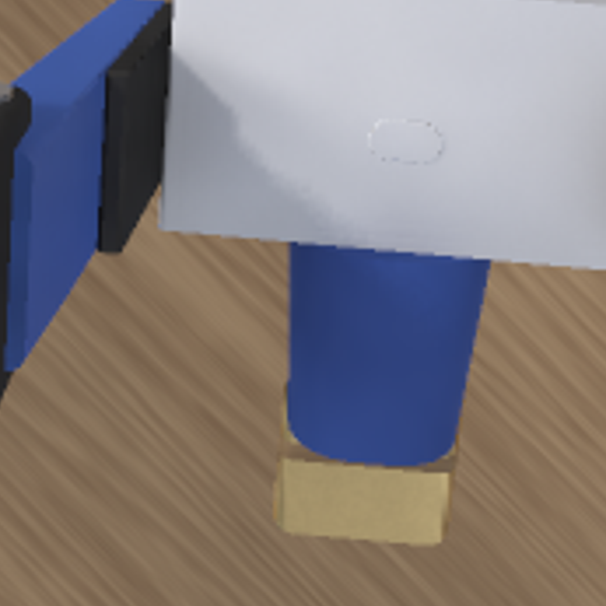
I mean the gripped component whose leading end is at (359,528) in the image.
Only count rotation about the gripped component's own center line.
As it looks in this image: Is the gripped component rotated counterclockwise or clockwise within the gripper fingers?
Counterclockwise

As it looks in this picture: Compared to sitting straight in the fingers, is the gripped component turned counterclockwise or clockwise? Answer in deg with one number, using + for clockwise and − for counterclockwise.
-3

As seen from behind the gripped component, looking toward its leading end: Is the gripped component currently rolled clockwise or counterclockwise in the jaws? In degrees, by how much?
Counterclockwise, 3°
